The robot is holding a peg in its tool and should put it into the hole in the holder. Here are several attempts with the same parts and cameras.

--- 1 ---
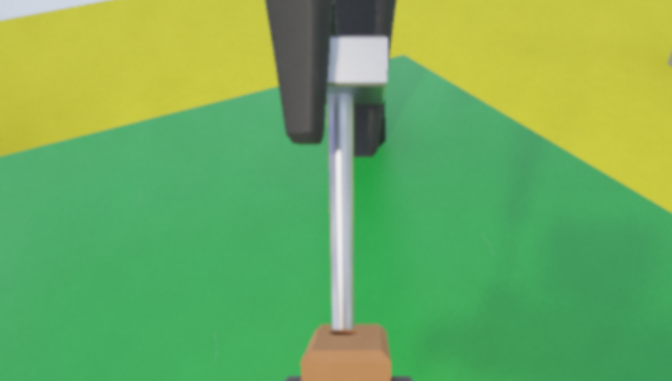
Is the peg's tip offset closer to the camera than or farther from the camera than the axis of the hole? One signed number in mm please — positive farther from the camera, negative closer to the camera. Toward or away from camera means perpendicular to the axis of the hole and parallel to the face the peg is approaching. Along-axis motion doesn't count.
0.0

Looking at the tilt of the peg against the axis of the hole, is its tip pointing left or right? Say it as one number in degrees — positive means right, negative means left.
0
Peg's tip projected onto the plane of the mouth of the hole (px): (343, 332)

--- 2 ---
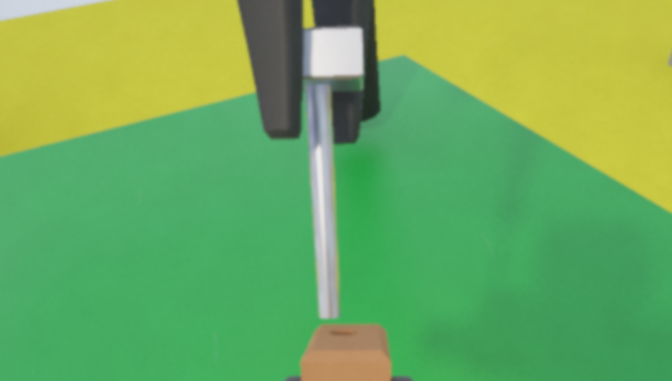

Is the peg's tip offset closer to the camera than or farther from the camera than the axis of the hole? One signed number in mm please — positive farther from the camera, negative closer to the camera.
3.4

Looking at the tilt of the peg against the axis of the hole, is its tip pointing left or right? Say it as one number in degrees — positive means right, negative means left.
2
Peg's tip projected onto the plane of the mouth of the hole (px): (330, 329)
